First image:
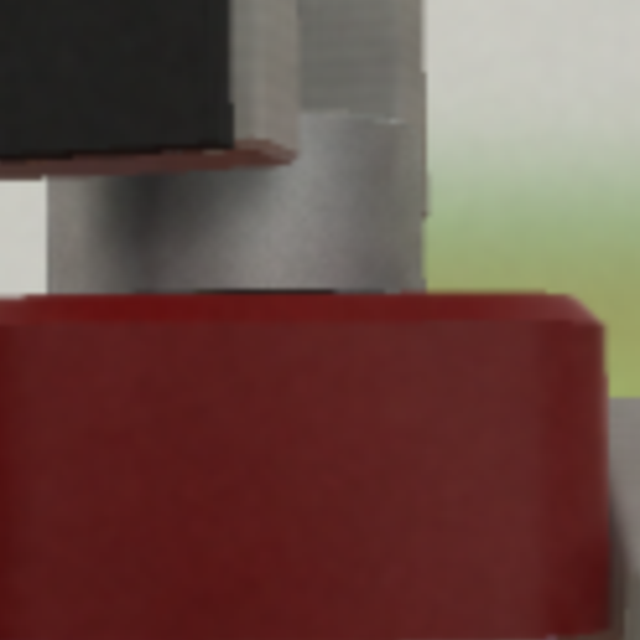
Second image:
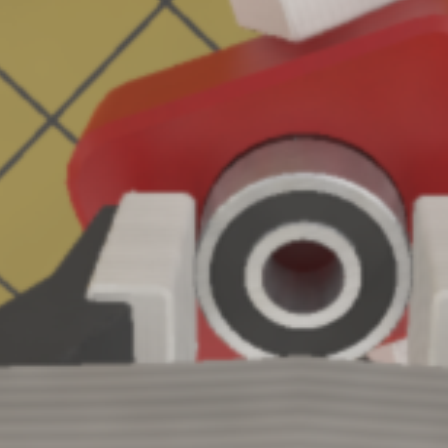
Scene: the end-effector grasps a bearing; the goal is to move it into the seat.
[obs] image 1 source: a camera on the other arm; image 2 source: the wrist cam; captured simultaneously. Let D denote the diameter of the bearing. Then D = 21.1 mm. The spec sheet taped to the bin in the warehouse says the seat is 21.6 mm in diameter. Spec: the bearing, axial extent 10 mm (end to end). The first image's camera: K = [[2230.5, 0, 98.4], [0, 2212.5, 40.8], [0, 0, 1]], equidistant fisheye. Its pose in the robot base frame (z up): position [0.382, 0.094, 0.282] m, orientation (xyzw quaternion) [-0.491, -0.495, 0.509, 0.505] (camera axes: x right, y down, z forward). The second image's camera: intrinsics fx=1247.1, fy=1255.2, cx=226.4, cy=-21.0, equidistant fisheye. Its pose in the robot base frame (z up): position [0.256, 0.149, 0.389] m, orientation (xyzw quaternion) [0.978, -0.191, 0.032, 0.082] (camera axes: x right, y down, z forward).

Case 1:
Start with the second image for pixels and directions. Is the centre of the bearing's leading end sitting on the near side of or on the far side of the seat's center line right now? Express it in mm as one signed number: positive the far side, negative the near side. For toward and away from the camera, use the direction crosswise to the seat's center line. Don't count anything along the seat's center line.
0.0

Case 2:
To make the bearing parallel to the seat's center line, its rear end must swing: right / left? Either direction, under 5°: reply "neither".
neither
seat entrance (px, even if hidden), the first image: (237, 328)
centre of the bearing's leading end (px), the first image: (236, 305)
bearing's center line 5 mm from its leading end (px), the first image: (235, 217)
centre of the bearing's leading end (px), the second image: (303, 236)
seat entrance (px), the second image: (303, 231)
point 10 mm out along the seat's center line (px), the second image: (303, 273)
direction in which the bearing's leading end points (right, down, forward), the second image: [0.06, -0.21, 0.98]
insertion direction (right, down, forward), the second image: [0.06, -0.21, 0.98]
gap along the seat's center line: 1.3 mm
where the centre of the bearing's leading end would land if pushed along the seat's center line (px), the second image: (303, 231)
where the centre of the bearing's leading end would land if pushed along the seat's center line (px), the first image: (237, 328)
